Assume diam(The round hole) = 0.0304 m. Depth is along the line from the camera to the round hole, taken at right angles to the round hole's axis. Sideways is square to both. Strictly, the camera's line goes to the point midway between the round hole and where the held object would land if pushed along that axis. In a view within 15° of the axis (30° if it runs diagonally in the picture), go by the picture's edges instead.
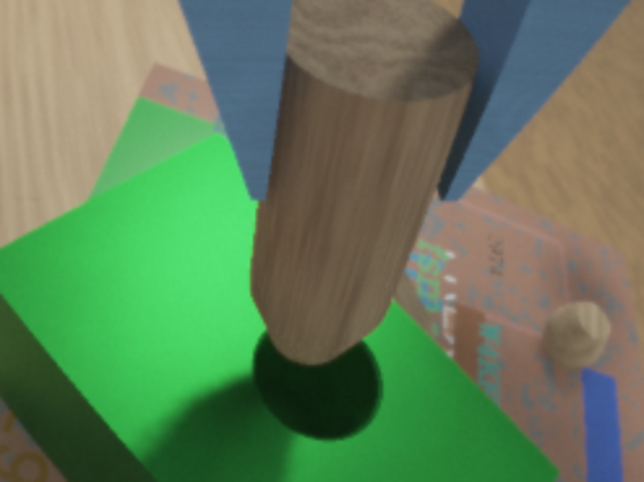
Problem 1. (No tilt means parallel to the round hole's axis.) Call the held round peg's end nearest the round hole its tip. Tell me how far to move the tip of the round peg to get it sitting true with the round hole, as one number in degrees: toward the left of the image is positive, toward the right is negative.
12°

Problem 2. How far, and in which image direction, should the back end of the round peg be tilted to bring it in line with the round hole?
12° to the right

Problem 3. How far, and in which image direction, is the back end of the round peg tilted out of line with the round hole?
12° to the left

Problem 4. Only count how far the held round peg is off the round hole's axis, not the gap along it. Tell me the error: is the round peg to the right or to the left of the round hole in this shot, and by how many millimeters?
To the left, 8.1 millimeters

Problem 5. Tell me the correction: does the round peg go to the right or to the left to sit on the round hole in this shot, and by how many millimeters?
To the right, 8.1 millimeters

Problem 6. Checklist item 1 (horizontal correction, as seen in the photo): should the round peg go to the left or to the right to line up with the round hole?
Right
